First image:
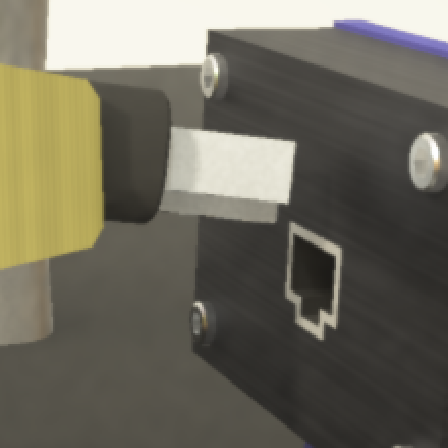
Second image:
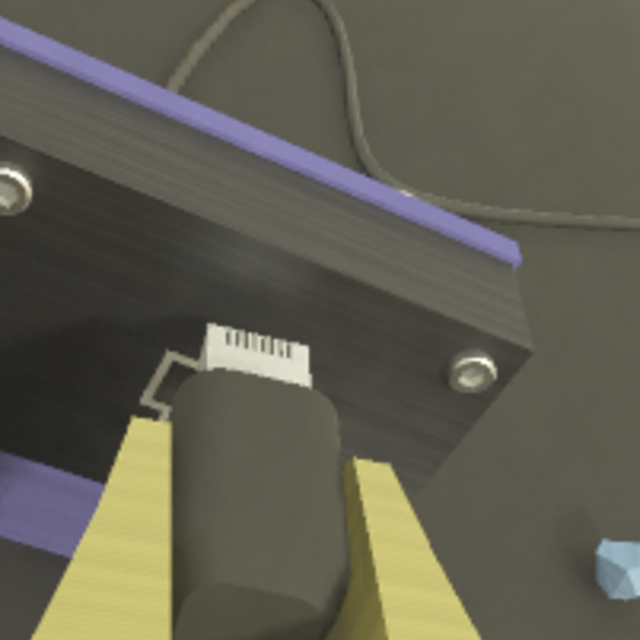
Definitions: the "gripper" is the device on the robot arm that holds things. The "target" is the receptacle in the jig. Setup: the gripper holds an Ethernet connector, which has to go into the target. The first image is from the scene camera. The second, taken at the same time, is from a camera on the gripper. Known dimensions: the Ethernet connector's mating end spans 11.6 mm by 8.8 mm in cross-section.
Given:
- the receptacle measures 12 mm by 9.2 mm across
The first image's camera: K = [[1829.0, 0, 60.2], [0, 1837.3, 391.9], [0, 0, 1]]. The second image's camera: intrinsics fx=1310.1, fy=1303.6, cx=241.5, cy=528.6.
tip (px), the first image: (275, 173)
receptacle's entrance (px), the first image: (312, 273)
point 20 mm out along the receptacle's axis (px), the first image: (148, 282)
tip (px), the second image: (251, 358)
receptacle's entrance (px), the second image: (206, 395)
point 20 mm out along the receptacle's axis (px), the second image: (202, 511)
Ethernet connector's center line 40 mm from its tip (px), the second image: (248, 581)
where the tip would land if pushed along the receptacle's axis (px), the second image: (251, 328)
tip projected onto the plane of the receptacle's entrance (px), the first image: (321, 171)
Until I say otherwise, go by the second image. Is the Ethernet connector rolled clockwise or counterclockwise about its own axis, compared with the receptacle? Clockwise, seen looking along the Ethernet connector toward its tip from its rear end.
counterclockwise
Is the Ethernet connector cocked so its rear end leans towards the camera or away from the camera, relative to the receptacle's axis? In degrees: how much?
towards, 9 degrees
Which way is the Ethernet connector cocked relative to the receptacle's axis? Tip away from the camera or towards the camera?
away
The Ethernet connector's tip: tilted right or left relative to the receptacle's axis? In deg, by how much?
right, 1 degree
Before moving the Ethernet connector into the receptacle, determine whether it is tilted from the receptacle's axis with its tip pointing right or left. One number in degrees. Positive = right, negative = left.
1
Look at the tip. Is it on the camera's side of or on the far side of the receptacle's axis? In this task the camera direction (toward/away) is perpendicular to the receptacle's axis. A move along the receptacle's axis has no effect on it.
camera's side
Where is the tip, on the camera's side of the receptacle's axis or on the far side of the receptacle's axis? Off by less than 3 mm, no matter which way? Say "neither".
camera's side
